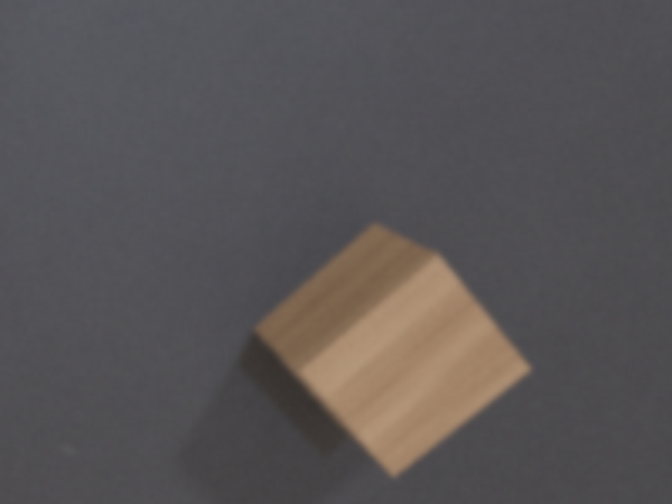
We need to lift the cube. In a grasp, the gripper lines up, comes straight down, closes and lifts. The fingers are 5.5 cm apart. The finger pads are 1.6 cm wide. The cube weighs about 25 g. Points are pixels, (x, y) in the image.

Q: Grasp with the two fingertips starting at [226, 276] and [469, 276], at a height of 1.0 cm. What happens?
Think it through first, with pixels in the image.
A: Way in: clear.
The fingers overlap it by 2.5 cm from their tips.
They only catch its edge, so the first finger pushes it aside.
Answer: A finger catches its edge, and pushes it aside.
